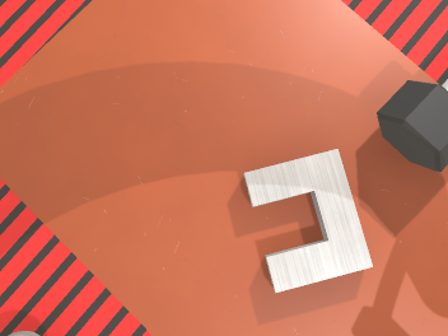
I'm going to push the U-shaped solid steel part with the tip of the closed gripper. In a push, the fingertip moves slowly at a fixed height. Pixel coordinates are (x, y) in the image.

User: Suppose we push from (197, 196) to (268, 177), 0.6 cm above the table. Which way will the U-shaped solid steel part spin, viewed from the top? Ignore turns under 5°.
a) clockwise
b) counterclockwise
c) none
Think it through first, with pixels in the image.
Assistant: In the image, it goes mostly right.
The center of mass is at (311, 217).
The push's line passes above the center of mass.
Pushing right, above the center of mass, turns it clockwise.
Answer: a
